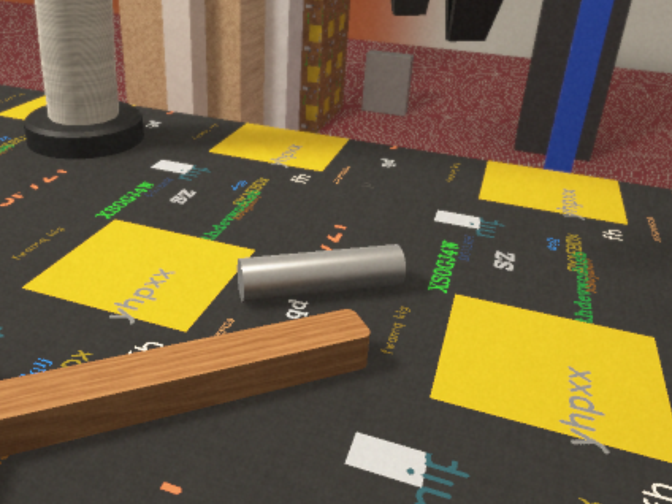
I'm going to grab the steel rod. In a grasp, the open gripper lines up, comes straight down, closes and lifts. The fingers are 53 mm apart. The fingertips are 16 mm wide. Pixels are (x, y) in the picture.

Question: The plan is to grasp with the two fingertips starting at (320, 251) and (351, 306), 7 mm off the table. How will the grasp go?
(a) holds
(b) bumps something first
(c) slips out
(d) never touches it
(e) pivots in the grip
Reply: a
